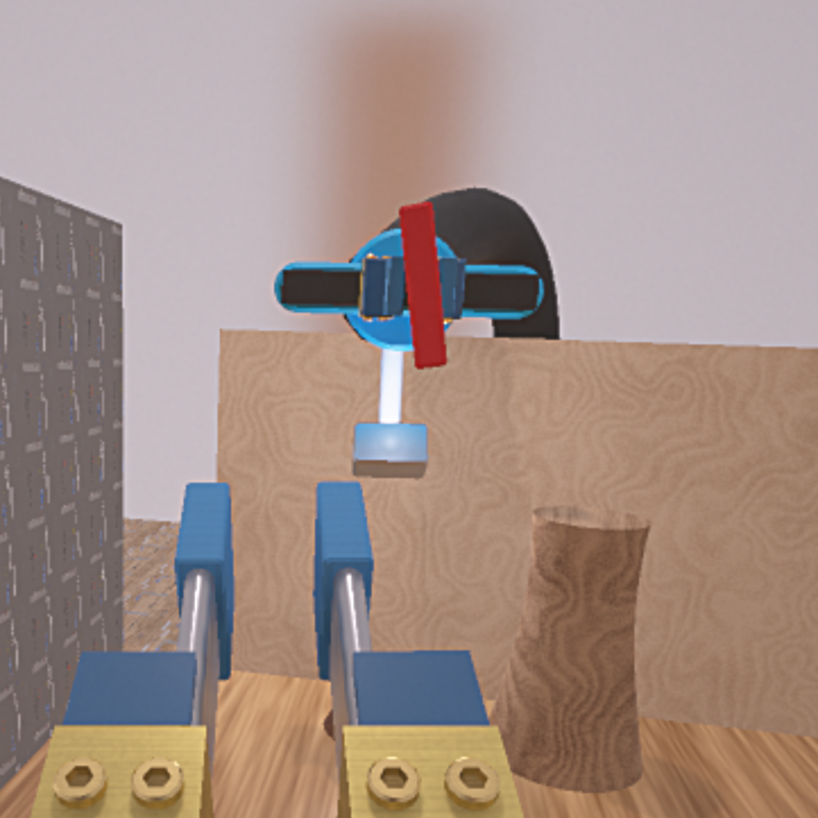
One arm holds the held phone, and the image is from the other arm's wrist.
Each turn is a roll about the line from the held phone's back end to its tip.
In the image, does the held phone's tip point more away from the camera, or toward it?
toward

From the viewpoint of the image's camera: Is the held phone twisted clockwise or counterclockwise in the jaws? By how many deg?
counterclockwise, 10°

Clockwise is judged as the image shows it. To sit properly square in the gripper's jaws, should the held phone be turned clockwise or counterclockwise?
clockwise

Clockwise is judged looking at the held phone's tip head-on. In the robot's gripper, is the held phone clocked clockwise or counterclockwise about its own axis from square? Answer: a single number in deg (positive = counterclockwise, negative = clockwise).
10

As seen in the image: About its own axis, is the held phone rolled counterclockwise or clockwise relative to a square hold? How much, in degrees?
counterclockwise, 10°
